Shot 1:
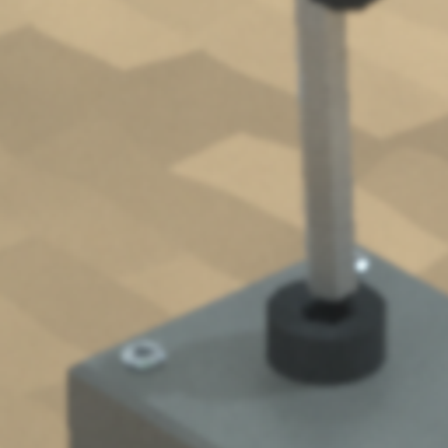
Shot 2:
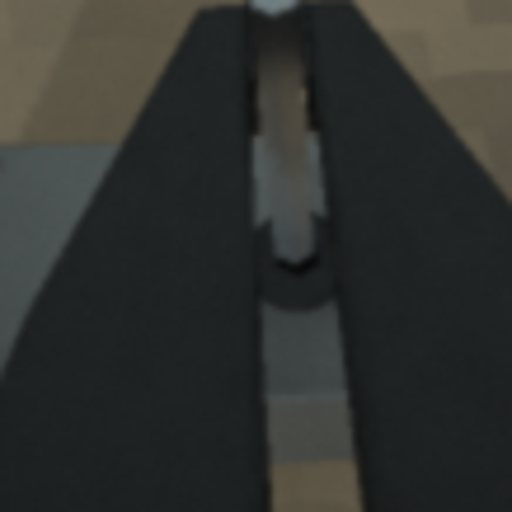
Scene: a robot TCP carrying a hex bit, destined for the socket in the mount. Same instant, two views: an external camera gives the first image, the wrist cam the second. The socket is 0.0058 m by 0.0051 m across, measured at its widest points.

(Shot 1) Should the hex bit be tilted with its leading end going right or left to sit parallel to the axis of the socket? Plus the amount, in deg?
2.4° left
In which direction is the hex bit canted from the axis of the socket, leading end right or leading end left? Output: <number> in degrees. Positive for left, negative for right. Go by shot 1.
-2.4
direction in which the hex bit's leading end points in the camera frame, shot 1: [0.03, 0.88, 0.47]
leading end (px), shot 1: (331, 286)
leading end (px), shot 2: (293, 246)
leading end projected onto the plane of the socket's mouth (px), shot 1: (331, 308)
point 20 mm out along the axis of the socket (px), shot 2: (301, 183)
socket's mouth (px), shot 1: (326, 307)
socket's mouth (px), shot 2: (298, 252)
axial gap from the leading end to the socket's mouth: 0.26 cm
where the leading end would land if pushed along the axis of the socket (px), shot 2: (293, 254)
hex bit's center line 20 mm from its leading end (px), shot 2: (286, 160)
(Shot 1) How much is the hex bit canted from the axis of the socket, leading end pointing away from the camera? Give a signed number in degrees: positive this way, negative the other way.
6.0
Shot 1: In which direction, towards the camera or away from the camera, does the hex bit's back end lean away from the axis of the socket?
towards
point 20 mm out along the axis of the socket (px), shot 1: (327, 133)
